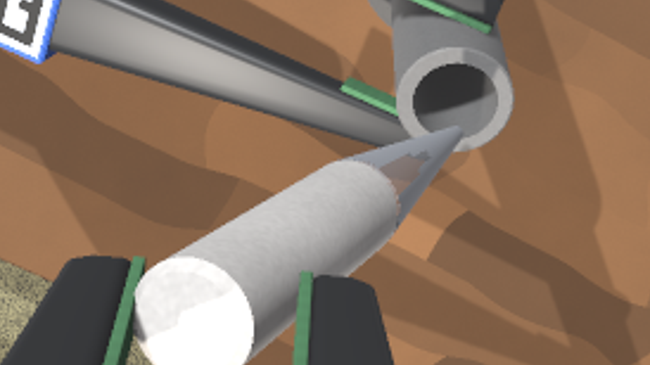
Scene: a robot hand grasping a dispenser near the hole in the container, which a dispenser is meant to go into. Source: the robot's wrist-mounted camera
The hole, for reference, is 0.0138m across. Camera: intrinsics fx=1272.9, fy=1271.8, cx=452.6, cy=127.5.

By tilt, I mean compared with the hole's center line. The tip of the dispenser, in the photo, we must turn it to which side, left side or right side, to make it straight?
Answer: left
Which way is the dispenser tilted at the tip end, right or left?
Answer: Right
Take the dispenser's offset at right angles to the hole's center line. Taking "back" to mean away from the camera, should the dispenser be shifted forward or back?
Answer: forward
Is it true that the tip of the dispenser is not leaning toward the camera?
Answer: Yes
